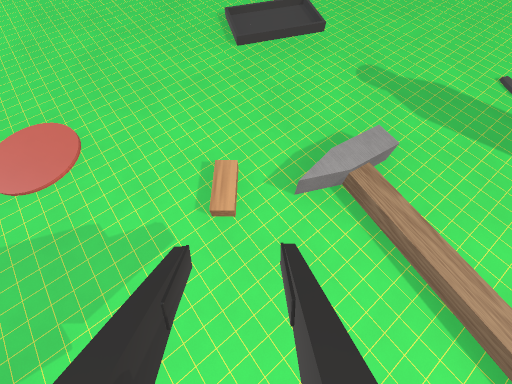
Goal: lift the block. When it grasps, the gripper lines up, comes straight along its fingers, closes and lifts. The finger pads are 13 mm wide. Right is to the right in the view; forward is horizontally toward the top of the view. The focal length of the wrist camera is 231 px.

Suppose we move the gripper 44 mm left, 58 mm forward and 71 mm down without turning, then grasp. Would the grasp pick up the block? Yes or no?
No
